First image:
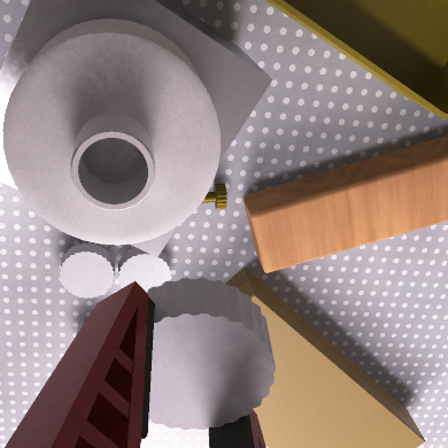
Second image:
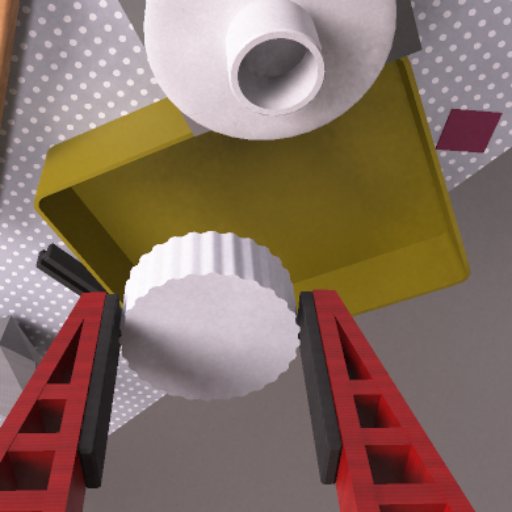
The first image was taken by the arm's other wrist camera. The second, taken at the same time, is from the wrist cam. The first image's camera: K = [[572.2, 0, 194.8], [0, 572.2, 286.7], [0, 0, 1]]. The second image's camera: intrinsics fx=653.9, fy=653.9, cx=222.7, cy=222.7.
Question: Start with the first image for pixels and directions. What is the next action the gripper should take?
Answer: Swing the grasped cap's rear end 5° right and 4° towards the camera, pivoting on its leading end. Shift the grasped cap 16.8 mm left and 12.5 mm towards the camera. Then guide it straight on.
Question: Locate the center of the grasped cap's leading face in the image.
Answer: (193, 338)
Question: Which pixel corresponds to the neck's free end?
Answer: (113, 172)
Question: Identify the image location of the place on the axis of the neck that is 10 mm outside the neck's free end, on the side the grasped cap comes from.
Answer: (112, 184)
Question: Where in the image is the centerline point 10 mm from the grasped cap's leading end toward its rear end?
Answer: (194, 371)
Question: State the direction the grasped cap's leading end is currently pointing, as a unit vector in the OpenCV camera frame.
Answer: [-0.02, -0.59, 0.81]
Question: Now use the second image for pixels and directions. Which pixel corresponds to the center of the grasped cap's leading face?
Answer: (209, 298)
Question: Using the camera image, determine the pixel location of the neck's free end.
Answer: (277, 75)
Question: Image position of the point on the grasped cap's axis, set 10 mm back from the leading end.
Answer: (209, 336)
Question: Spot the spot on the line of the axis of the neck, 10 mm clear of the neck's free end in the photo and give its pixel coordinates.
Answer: (281, 95)
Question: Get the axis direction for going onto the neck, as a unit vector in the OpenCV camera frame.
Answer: [-0.04, -0.67, 0.74]
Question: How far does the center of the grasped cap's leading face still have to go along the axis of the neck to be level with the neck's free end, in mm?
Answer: 70.5 mm
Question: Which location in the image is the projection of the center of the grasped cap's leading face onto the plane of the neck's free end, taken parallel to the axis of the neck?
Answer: (203, 100)
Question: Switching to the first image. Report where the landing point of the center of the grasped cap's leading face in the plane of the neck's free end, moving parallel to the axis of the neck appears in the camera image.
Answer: (170, 206)
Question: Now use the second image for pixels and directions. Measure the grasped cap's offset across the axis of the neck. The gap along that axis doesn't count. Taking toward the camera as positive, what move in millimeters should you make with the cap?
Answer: 4.9 mm
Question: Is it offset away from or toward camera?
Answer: Away
